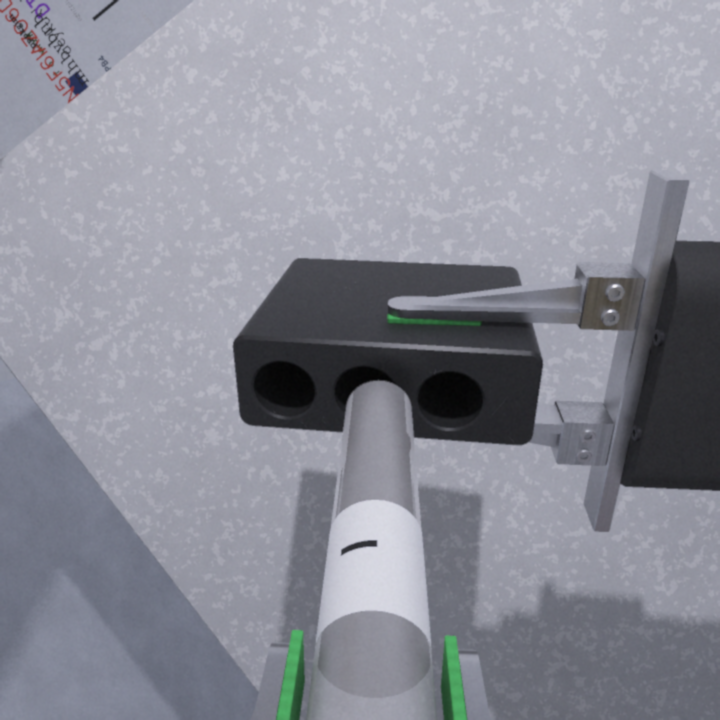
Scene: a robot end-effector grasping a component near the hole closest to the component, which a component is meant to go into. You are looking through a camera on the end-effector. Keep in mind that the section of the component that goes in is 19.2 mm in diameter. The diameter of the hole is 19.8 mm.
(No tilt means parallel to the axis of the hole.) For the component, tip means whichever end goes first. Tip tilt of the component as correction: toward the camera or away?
As correction, the tip should be tilted 5° toward the camera.
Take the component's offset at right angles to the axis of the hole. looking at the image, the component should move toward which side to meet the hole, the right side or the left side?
the left side
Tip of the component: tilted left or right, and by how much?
Left by 5°
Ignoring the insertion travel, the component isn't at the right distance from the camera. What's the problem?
It's too close to the camera.
